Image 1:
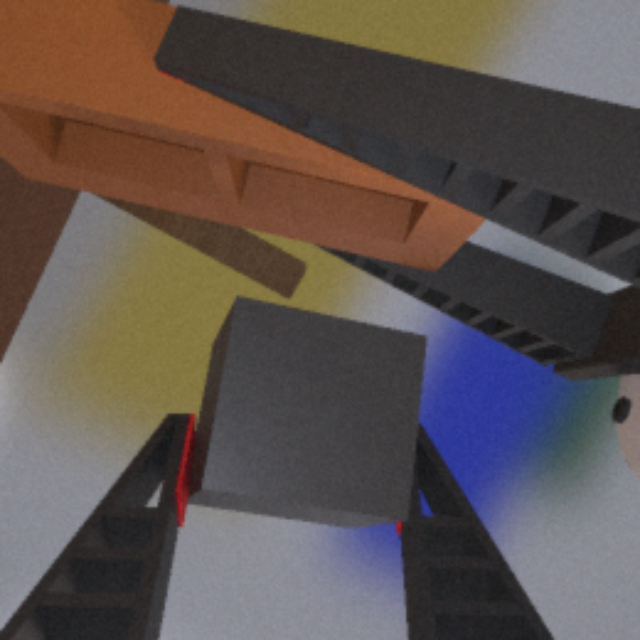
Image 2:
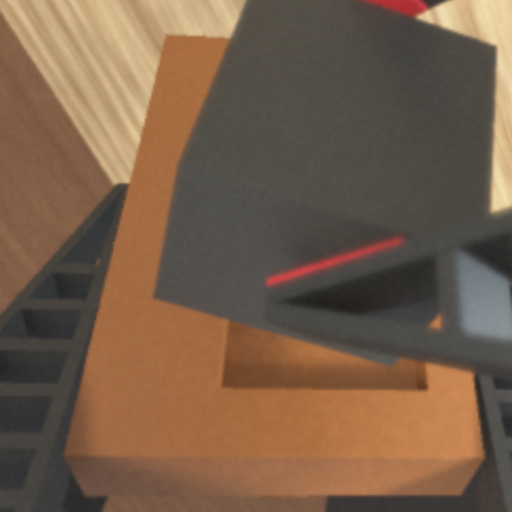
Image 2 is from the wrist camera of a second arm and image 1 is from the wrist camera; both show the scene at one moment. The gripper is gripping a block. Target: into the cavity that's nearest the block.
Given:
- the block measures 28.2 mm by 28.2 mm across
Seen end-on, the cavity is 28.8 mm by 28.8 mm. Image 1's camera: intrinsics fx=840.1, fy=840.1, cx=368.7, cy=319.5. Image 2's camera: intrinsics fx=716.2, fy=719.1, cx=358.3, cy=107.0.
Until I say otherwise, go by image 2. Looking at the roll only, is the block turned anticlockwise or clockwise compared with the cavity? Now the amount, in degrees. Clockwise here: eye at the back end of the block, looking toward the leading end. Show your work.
Across its leading end, its midline runs from [192, 195] to [405, 260]
Matched to the cavity, that would run from [187, 212] to [406, 243]
So it's rolled about 10° clockwise
So: clockwise, 10°
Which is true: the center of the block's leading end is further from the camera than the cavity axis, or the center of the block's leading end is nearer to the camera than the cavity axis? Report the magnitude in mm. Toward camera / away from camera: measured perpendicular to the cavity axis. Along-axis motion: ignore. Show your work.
Image 2: leading end at [300, 228], cavity at [324, 293]
Image 1: leading end at [312, 340], cavity at [325, 204]
Let g be the gap along the axis, d the offset away from image 2's camera, and s the offset to the right in image 2
s ≈ -4.0 mm
In image 2 it looks 7.5 mm out along the axis: 0.49 g + 0.87 d + 0.03 s = 7.5
In image 1 it looks 21.1 mm out along the axis: 0.97 g - 0.01 d - 0.24 s = 21.1
Solving: g = 20.7 mm, d = -2.9 mm
So: nearer, 2.9 mm
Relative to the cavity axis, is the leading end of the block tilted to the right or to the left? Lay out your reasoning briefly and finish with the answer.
Leading end at [300, 228]
20 mm back along its center line: [344, 134]
If it were straight, that would be at [308, 120]
The difference has a component of 37.7 px to the right
At about 9.46 px/mm, that's 37.7 / 9.46 = 4.0 mm
Its back end leans asin(4.0 / 20) = 12° that way, so its leading end points to the left
So: left
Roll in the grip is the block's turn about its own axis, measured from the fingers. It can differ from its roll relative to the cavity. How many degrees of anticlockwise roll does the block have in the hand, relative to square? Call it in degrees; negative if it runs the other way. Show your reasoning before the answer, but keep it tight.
Across its leading end, its midline runs from [192, 195] to [405, 260]
Square in the fingers, that would run from [187, 215] to [405, 240]
So it's rolled about 12° clockwise
So: -12
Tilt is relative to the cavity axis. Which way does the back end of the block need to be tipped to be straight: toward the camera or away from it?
The back end needs to be tipped away from the camera.
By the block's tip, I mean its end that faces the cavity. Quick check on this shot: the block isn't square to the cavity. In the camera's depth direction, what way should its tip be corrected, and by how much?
Toward the camera, 3°
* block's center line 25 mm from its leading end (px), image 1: [288, 500]
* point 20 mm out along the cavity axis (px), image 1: [296, 329]
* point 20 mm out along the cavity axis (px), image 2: [333, 215]
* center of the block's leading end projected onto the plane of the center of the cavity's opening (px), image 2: [295, 309]
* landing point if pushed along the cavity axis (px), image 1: [340, 214]
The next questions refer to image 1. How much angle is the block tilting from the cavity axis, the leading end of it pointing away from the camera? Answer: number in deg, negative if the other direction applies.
+11
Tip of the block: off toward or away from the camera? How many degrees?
Away, 11°
